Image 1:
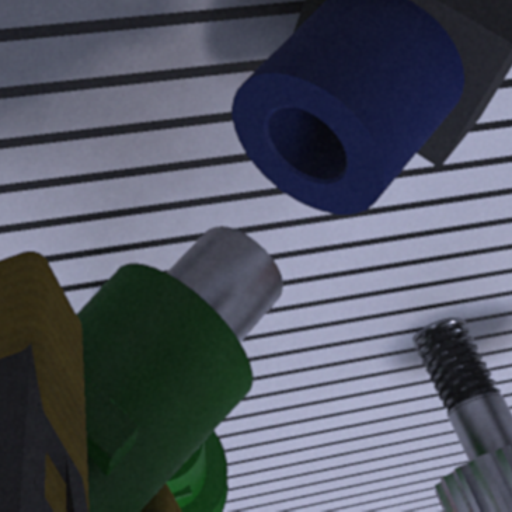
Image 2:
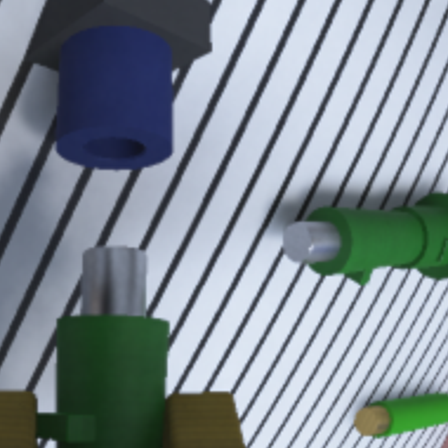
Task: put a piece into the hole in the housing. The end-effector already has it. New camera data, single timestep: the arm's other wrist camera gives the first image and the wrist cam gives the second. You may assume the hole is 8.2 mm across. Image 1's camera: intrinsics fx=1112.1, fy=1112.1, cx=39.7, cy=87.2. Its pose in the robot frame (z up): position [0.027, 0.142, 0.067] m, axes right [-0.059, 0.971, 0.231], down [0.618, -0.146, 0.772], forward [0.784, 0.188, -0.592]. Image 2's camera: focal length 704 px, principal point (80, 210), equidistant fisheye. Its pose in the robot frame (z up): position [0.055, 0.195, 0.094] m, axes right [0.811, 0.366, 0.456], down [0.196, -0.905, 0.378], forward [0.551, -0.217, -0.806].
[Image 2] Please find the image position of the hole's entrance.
(114, 149)

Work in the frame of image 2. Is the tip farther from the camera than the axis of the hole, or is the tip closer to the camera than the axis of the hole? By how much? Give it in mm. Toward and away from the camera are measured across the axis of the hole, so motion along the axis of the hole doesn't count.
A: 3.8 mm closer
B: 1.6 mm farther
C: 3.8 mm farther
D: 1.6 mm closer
A

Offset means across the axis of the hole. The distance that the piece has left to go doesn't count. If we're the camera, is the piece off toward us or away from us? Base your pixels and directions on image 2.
toward us

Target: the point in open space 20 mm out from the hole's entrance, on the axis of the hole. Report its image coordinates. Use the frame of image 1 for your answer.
(173, 288)

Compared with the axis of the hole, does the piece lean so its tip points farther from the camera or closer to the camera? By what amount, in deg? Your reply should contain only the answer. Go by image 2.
closer, 1°

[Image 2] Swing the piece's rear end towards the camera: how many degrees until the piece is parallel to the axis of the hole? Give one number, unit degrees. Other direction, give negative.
+1

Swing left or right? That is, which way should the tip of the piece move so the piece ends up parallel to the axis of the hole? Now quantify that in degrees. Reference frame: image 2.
0°

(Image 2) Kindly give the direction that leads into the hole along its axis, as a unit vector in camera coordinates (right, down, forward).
[0.04, -0.96, 0.29]

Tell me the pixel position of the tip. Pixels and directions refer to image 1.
(244, 262)

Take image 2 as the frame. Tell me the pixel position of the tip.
(114, 252)

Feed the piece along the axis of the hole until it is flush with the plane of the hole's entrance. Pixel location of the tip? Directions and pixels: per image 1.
(340, 153)

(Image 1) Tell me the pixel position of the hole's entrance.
(304, 145)

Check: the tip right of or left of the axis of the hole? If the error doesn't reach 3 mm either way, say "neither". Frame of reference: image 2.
neither

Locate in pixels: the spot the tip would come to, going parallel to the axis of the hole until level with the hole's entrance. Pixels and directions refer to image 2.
(117, 139)

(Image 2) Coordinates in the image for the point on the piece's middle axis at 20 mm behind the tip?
(110, 416)

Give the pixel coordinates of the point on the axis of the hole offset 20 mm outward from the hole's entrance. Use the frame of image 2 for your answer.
(110, 296)

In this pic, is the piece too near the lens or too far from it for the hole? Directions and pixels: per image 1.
Too near

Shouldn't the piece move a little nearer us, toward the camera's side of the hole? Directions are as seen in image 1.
No
